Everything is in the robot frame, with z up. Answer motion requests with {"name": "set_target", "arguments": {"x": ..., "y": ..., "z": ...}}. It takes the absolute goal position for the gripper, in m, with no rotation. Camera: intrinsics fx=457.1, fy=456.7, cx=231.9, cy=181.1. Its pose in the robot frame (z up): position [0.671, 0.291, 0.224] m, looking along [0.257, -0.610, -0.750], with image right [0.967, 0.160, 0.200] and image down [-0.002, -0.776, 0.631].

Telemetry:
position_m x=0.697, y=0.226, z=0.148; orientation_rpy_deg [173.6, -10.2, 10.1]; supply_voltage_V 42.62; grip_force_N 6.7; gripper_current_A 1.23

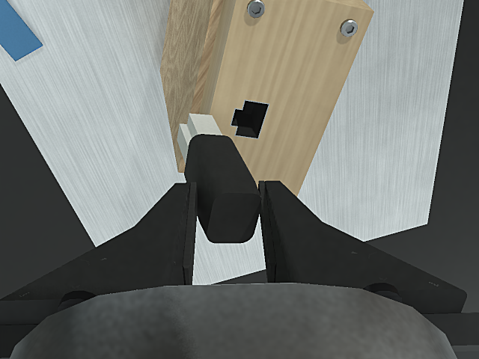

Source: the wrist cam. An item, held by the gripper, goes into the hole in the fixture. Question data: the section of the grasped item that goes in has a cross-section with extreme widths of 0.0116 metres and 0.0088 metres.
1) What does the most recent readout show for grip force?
6.7 N
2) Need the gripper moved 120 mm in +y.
{"name": "set_target", "arguments": {"x": 0.697, "y": 0.346, "z": 0.148}}
